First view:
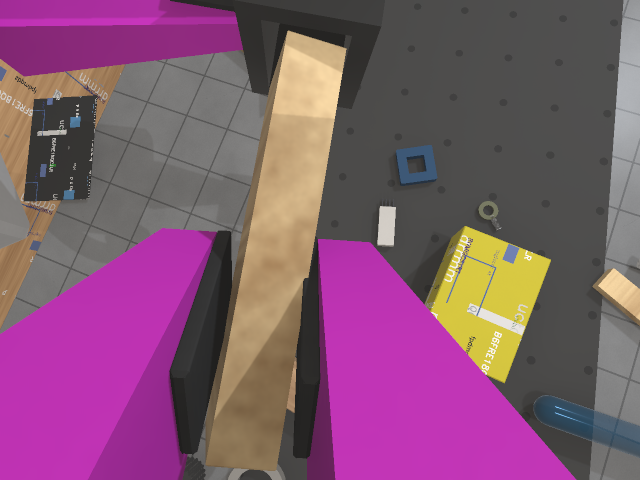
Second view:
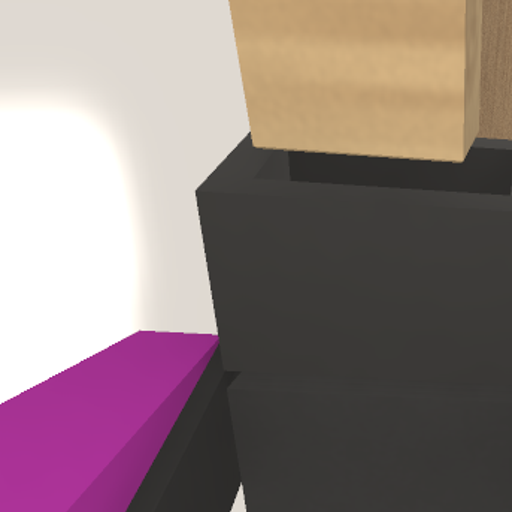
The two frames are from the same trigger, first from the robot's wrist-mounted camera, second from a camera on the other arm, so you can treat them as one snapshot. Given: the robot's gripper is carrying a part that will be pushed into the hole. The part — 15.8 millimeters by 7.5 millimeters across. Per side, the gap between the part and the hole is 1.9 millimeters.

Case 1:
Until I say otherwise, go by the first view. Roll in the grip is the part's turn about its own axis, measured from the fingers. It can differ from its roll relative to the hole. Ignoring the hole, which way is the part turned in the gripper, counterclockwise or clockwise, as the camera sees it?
It's turned clockwise in the gripper.
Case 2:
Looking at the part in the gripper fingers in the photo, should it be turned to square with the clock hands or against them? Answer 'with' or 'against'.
against
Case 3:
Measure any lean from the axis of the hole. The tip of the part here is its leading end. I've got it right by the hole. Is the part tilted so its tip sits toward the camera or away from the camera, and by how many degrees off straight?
Tip away from the camera, 3°
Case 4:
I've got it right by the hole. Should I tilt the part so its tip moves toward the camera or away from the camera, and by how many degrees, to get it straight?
Tip toward the camera, 3°
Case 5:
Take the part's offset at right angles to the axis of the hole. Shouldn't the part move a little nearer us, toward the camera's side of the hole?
No
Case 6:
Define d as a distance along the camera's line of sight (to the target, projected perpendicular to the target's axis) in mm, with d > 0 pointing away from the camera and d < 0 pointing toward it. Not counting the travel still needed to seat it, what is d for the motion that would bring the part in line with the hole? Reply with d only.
2
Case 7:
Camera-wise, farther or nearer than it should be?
Nearer
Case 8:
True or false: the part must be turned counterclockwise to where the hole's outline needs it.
True
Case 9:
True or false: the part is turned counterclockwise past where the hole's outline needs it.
False
